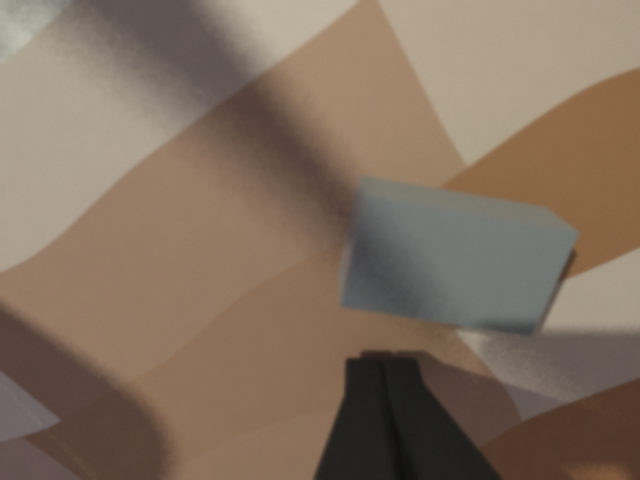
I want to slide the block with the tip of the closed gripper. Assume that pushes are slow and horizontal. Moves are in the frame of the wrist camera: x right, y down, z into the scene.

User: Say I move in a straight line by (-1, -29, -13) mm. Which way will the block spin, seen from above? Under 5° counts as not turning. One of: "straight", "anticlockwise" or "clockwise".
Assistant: clockwise
